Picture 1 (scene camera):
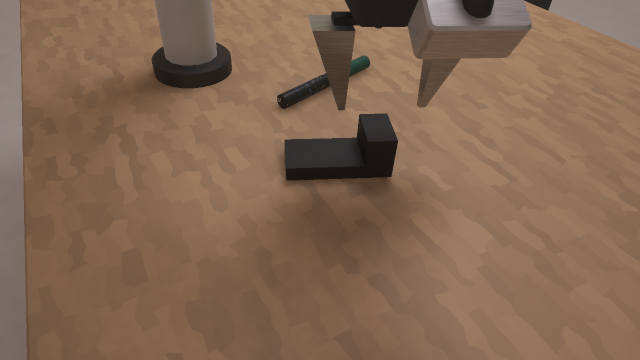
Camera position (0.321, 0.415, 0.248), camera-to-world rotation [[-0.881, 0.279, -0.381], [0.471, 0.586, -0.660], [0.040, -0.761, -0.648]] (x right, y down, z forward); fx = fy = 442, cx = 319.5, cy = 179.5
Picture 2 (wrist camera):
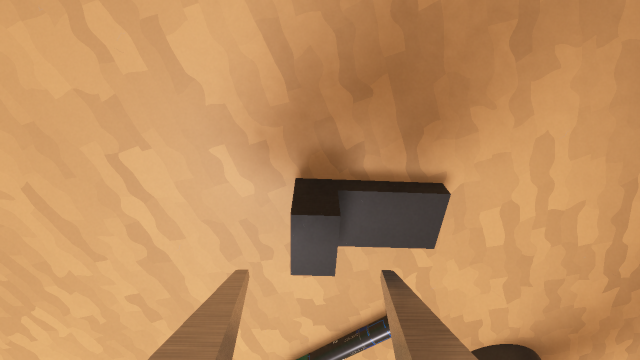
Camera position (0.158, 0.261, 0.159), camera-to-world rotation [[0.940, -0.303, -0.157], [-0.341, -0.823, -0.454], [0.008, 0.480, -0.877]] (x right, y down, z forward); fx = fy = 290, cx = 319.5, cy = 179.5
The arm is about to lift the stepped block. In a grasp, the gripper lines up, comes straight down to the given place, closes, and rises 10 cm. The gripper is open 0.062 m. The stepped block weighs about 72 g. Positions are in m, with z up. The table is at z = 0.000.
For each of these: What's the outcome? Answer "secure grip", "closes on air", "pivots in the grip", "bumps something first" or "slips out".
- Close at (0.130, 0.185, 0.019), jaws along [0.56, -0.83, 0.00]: slips out
